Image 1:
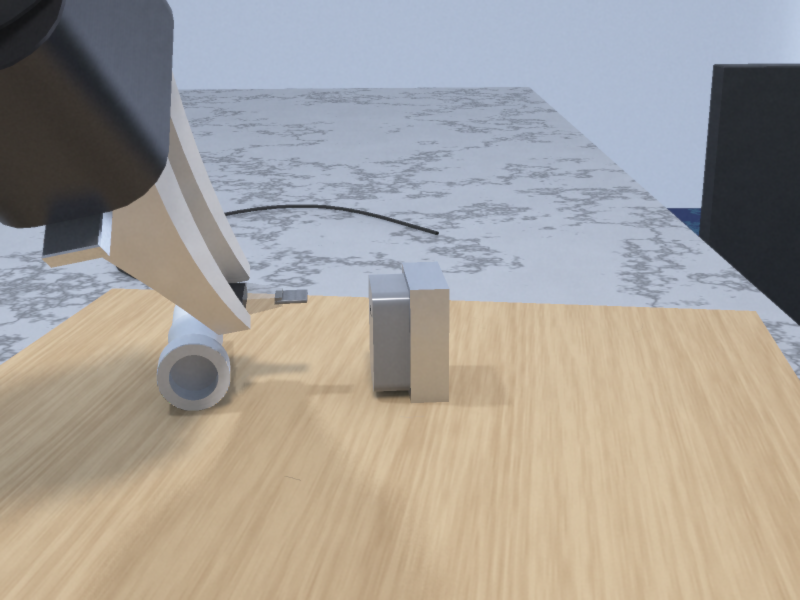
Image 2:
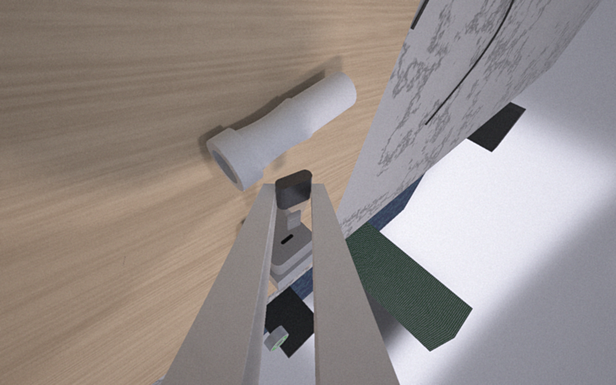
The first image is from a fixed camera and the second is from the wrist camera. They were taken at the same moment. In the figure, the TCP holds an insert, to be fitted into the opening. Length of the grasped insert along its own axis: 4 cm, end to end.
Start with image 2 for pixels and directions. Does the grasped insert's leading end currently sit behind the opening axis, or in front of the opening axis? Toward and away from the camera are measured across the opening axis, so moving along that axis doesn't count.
in front

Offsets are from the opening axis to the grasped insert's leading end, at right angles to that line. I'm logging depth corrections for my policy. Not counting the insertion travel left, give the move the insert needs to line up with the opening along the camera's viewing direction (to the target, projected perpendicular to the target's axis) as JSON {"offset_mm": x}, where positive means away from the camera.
{"offset_mm": 5}

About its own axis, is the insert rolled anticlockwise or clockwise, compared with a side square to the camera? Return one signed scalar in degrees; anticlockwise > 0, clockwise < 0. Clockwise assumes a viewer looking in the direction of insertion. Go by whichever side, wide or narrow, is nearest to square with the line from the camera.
28.7

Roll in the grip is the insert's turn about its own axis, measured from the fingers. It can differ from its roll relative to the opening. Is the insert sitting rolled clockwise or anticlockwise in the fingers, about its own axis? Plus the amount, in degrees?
anticlockwise, 29.8 deg

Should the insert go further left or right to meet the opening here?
left

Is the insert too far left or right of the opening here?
right

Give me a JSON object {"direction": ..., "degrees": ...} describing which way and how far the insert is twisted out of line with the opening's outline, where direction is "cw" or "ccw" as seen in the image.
{"direction": "cw", "degrees": 12.9}

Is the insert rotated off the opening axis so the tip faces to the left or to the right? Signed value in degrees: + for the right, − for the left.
-0.6

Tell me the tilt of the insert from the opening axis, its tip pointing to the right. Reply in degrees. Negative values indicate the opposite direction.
-0.6

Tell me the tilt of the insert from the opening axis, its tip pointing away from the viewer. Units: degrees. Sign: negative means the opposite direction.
-2.3

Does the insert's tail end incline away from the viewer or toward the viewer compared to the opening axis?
away

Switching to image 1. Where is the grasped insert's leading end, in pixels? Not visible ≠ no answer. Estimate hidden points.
[307, 296]

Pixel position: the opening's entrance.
[370, 310]

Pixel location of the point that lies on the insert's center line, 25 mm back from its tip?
[244, 298]

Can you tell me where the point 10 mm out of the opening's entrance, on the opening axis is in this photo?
[345, 311]

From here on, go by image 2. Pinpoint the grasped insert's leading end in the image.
[293, 226]

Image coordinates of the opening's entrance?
[287, 239]

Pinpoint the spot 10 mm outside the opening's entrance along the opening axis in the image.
[286, 231]

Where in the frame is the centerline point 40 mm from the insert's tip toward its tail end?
[293, 179]

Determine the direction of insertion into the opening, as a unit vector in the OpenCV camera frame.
[-0.04, 0.61, 0.79]

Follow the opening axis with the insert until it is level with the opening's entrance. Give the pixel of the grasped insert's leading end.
[293, 246]

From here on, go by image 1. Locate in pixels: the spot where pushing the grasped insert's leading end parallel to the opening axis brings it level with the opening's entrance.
[370, 294]
